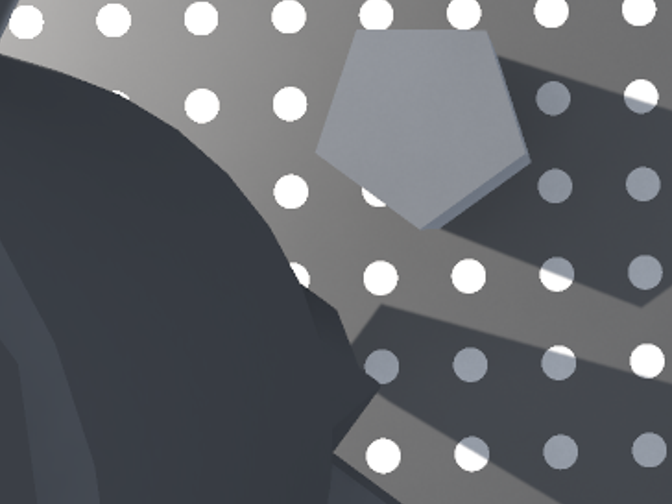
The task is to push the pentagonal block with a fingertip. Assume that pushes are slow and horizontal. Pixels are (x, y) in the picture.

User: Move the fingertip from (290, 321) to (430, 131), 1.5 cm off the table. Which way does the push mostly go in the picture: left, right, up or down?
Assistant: up

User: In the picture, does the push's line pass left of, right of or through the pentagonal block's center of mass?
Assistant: Through it

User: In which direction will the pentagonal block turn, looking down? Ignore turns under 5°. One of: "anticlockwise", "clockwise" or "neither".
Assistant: neither
